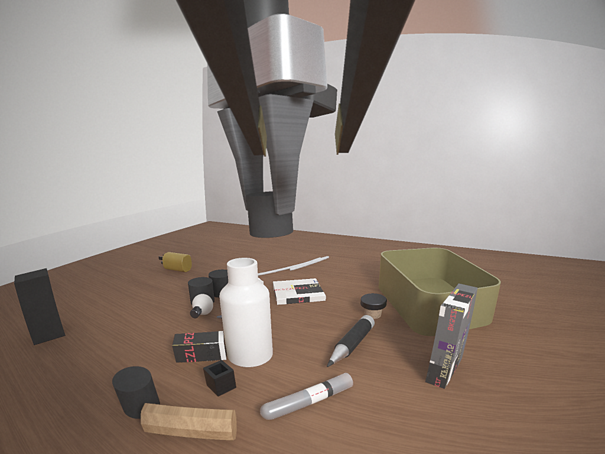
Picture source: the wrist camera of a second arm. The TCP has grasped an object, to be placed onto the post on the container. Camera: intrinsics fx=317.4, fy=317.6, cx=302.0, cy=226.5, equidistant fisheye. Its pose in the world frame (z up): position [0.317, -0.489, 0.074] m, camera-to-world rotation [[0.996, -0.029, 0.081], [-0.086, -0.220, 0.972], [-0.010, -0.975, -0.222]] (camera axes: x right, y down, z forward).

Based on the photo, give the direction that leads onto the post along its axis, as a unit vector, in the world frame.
[0.00, 0.00, -1.00]

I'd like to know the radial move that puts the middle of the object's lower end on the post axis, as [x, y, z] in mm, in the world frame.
[-28.7, 31.9, 0.0]
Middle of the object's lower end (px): [271, 232]
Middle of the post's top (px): [241, 262]
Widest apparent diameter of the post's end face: 29 px
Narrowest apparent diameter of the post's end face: 9 px
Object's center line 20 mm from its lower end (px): [269, 207]
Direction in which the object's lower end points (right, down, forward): [0.05, 0.98, 0.21]
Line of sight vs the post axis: 71°
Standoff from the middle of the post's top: 35.0 mm
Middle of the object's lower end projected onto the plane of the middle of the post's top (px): [273, 274]
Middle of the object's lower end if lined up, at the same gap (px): [239, 224]
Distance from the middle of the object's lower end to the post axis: 43.0 mm
